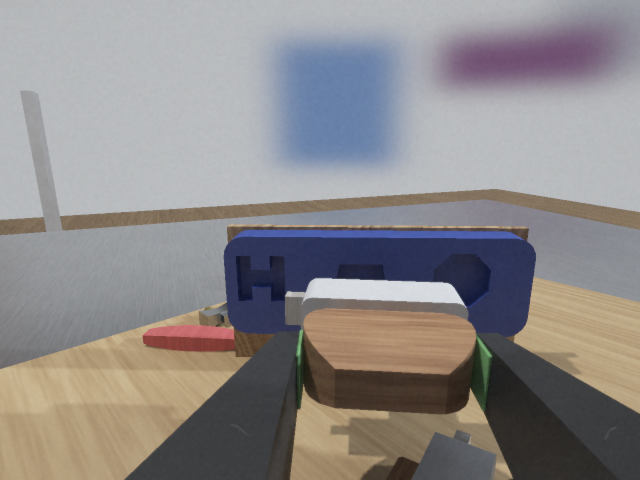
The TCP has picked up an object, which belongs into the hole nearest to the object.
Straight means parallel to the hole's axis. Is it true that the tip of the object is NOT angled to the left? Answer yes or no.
yes
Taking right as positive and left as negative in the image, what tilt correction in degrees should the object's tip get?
-3°
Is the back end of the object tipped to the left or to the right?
left
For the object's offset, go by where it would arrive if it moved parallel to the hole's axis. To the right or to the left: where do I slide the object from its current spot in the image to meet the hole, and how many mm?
To the left, 6.6 mm
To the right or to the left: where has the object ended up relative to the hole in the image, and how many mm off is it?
To the right, 6.6 mm
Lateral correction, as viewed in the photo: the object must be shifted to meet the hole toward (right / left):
Left
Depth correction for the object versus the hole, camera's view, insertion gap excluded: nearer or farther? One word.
farther
